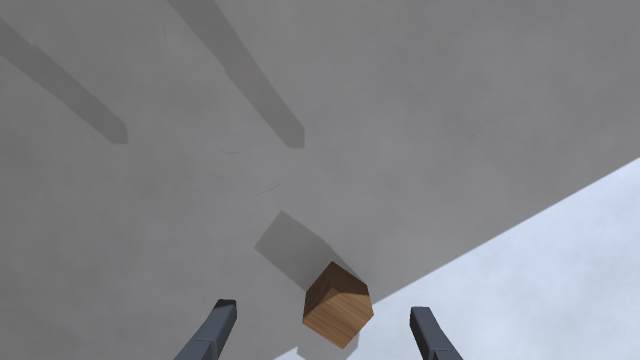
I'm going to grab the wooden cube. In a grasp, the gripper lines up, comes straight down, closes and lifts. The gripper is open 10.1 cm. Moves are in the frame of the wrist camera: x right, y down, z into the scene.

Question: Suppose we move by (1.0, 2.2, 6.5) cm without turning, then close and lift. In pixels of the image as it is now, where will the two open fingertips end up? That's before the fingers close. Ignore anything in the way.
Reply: (273, 298) and (396, 303)

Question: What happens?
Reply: It's held firmly, and lifts cleanly.

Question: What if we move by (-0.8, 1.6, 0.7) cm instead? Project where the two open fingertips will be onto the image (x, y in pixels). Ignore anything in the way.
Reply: (226, 330) and (392, 336)

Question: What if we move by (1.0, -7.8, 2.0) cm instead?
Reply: (261, 176) and (415, 180)

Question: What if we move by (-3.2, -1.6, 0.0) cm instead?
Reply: (182, 281) and (354, 287)

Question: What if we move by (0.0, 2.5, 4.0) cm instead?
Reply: (253, 318) and (391, 323)

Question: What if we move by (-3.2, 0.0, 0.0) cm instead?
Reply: (181, 309) and (353, 316)
